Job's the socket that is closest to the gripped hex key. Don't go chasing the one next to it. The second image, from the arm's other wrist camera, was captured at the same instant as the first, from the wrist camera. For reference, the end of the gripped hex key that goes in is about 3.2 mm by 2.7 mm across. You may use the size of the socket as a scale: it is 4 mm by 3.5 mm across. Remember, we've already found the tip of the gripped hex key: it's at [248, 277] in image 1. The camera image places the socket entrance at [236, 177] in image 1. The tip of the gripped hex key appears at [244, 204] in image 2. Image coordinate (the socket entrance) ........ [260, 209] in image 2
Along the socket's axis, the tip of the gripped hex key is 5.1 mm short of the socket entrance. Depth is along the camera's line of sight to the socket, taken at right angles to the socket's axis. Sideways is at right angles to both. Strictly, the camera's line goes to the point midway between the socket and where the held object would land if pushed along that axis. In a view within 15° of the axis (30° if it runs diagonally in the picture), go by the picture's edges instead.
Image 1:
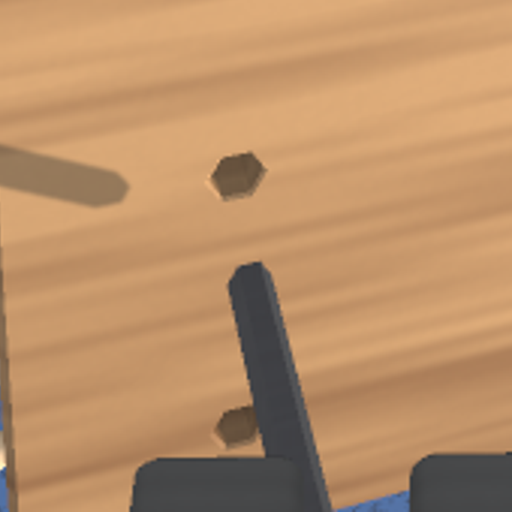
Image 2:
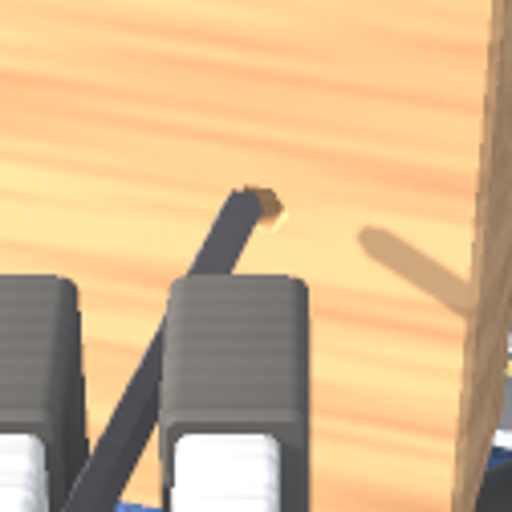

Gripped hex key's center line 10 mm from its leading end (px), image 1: [280, 408]
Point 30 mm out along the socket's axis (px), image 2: [137, 454]
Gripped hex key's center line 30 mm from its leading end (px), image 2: [113, 460]
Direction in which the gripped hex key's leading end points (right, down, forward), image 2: [0.26, -0.52, 0.82]
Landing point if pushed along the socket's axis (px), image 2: [262, 168]
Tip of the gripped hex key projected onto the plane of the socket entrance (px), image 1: [234, 219]
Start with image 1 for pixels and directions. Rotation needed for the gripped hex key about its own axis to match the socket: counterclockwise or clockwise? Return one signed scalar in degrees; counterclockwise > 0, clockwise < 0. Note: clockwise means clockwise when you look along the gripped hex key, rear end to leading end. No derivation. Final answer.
-1
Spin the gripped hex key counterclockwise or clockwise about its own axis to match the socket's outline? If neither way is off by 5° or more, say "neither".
neither
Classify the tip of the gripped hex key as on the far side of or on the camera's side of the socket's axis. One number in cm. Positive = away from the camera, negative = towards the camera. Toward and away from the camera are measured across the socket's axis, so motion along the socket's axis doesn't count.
0.4
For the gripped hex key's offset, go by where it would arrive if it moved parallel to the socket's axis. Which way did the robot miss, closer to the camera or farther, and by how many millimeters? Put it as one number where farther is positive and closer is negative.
+4 mm
